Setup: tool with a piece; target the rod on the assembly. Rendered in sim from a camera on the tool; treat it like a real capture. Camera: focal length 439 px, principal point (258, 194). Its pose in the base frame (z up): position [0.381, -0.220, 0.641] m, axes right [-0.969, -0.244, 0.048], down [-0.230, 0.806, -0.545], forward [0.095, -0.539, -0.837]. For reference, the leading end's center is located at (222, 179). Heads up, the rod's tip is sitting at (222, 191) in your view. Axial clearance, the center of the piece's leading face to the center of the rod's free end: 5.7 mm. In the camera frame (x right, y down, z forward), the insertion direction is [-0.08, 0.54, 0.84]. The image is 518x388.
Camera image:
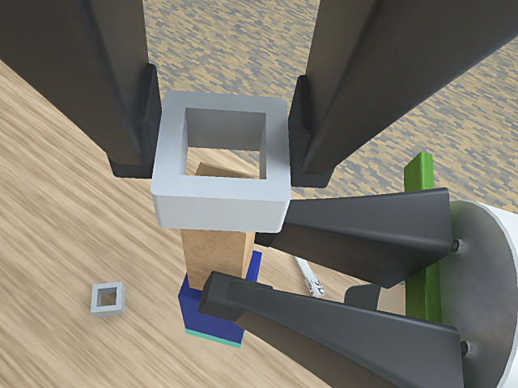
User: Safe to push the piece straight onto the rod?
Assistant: Not yet. Roll the piece 14° clockwise, as seen from its back end. Then push it straight on.
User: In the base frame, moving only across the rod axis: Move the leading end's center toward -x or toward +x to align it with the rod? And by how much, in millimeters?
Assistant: 0.0 mm
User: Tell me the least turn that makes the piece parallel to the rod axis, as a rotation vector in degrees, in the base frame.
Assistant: [1, 2, 0]
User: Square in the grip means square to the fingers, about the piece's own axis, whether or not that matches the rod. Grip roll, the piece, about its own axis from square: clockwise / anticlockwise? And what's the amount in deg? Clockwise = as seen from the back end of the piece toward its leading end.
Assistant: 0°
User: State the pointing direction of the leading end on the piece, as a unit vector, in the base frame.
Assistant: [0.06, -0.02, -1.00]
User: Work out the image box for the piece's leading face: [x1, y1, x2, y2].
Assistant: [156, 130, 281, 233]
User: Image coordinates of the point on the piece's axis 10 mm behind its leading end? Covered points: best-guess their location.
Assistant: (223, 155)
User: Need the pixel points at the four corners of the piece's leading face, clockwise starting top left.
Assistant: (170, 130), (278, 137), (281, 233), (156, 228)
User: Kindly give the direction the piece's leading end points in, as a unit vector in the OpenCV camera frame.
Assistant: [-0.10, 0.51, 0.85]
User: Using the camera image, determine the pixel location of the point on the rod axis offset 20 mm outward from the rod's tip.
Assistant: (222, 142)
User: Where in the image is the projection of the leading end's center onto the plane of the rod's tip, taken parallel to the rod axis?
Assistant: (222, 191)
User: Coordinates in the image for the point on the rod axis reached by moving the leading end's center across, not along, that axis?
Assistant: (222, 179)
